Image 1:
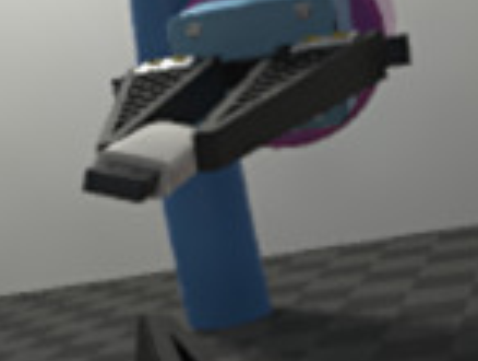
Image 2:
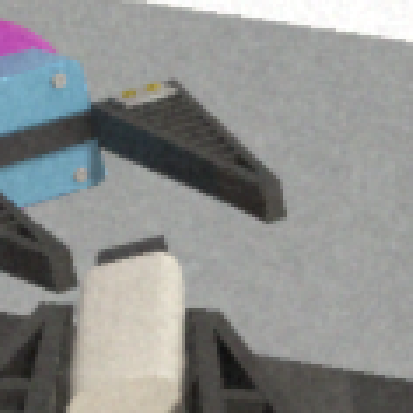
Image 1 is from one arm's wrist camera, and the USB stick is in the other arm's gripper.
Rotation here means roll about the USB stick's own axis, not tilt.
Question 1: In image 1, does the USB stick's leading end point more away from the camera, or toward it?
Toward
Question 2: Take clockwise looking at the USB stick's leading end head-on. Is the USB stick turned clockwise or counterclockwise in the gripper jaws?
Clockwise
